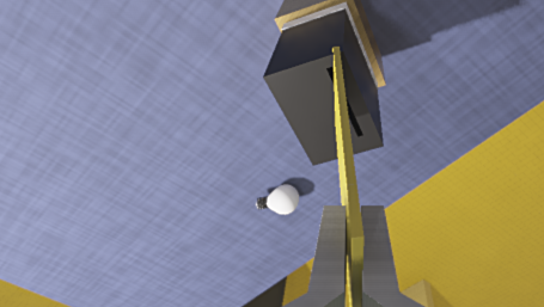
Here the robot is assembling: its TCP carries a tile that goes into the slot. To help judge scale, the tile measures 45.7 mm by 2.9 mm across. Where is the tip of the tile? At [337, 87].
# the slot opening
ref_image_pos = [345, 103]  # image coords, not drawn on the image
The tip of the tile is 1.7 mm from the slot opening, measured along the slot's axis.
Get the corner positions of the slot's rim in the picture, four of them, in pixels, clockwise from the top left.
[326, 68], [332, 66], [363, 135], [357, 137]
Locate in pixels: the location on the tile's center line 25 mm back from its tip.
[340, 118]
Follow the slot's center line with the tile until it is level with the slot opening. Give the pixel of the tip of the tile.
[337, 85]
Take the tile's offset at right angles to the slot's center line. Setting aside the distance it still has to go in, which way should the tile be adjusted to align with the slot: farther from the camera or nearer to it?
Farther
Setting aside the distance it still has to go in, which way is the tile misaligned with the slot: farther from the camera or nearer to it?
Nearer
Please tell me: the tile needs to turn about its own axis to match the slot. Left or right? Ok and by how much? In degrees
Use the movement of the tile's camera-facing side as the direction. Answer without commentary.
20° left
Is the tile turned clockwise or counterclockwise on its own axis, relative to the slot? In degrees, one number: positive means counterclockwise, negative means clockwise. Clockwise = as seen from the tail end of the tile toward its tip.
-20
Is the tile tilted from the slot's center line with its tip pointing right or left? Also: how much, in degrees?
5° left
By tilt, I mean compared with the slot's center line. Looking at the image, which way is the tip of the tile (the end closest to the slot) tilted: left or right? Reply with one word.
left
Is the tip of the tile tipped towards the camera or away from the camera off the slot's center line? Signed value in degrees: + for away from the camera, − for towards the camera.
0
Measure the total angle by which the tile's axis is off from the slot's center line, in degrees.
5
